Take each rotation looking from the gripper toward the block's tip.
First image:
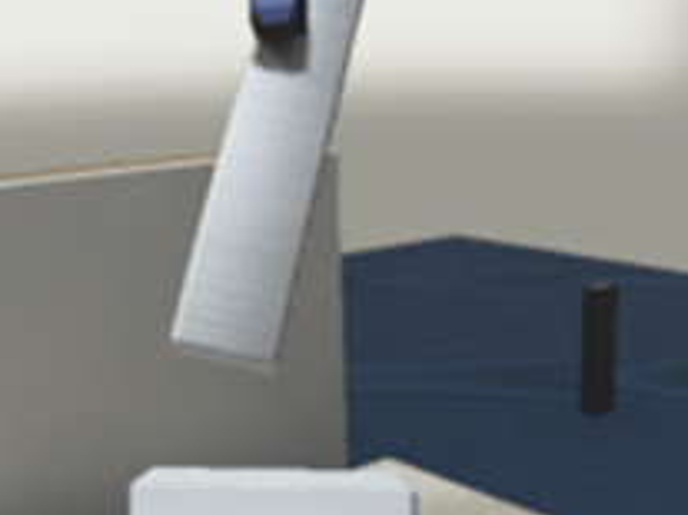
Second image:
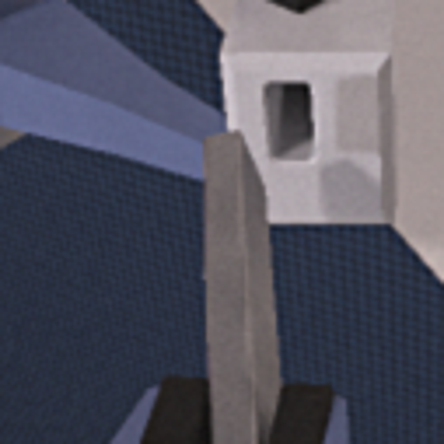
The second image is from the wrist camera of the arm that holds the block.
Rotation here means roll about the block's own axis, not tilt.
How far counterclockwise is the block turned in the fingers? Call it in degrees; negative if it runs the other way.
11

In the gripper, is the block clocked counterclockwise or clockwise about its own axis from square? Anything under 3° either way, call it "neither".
Counterclockwise
